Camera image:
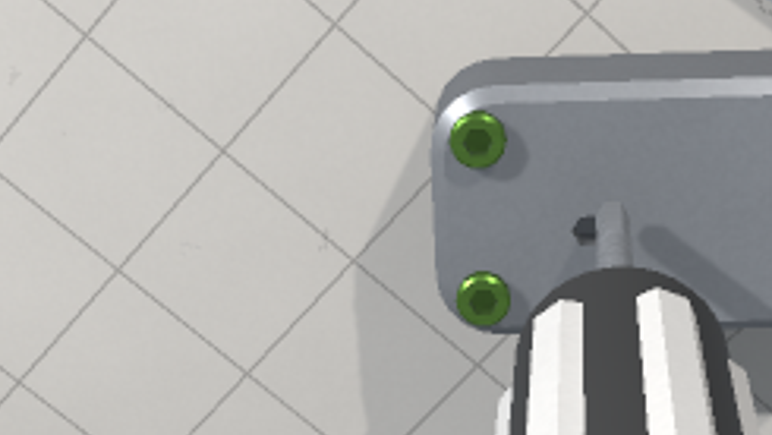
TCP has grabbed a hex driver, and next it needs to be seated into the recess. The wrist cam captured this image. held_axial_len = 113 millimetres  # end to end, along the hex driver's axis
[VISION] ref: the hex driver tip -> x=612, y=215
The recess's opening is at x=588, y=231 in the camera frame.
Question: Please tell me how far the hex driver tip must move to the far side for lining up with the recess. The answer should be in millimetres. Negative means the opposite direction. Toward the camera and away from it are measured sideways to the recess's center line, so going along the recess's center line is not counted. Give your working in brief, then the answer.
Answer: Tip at x=612, y=215, recess at x=588, y=231
Gap along the axis ≈ 3.0 mm
Pushed straight in, it lands at x=610, y=206
Its miss has a component of 20.2 px to the near side
Scale that way ≈ 8.36 px/mm
Offset = 20.2 / 8.36 = 2.4 mm
=> +2.4
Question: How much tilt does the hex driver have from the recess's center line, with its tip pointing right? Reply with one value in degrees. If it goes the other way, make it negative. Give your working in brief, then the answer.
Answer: Tip at x=612, y=215
50 mm back along its center line: x=623, y=404
If it were straight, that would be at x=648, y=403
The difference has a component of 24.2 px left
At about 11.94 px/mm, that's 24.2 / 11.94 = 2.0 mm
Its back end leans asin(2.0 / 50) = 2° that way, so its tip points right
=> +2
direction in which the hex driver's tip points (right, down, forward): [0.06, -0.39, 0.92]
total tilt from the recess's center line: 2°
